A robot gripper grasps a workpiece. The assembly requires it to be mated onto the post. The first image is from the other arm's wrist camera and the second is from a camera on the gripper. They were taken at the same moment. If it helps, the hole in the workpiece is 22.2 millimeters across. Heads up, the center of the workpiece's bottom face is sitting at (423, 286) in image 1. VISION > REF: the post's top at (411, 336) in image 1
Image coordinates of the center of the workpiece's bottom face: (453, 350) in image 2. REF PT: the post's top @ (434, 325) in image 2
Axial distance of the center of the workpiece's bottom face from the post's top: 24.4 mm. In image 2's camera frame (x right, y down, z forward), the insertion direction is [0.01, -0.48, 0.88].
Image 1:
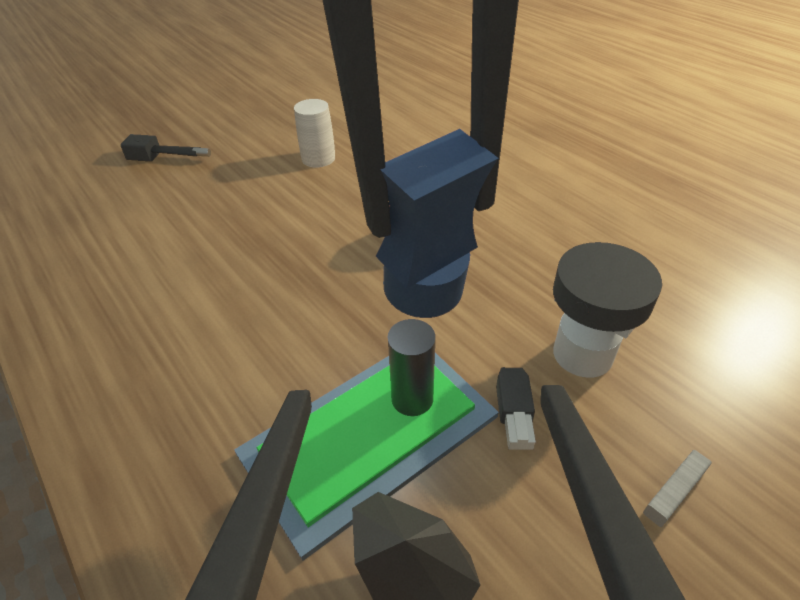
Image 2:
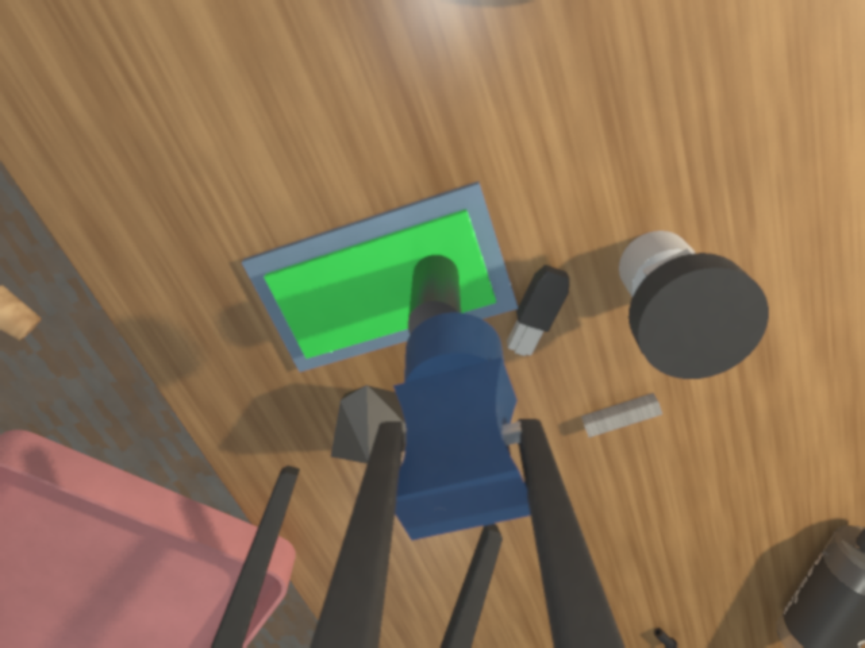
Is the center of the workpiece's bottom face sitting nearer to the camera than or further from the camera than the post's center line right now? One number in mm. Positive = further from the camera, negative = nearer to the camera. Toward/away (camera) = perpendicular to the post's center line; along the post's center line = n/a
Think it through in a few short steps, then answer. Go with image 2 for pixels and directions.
Image 2: leading end at (453, 350), post at (434, 325)
Image 1: leading end at (423, 286), post at (411, 336)
Let g be the gap along the axis, d the offset away from image 2's camera, and s the offset to the right in image 2
s ≈ 6.6 mm
In image 2 it looks 8.4 mm out along the axis: 0.48 g + 0.88 d - 0.03 s = 8.4
In image 1 it looks 20.4 mm out along the axis: 0.66 g - 0.71 d + 0.25 s = 20.4
Solving: g = 24.5 mm, d = -3.6 mm
=> -3.6
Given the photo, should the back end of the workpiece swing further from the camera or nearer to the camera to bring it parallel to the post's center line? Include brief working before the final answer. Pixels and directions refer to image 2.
If it were straight, the workpiece would be seen about 31° from end-on
It's seen about 40° from end-on
Its back end leans 40 - 31 = 9° further from the camera, so its leading end points nearer to the camera
=> nearer
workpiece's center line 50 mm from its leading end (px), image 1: (434, 192)
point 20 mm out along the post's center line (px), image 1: (411, 303)
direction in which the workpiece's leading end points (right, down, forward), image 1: [-0.04, 0.61, 0.79]
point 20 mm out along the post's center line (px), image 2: (434, 353)
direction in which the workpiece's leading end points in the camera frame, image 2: [-0.01, -0.60, 0.80]
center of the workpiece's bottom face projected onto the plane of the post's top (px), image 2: (452, 317)
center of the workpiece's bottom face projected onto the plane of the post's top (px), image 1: (422, 326)
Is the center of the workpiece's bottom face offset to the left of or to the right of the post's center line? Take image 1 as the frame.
right
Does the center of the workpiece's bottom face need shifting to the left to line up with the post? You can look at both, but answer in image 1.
yes
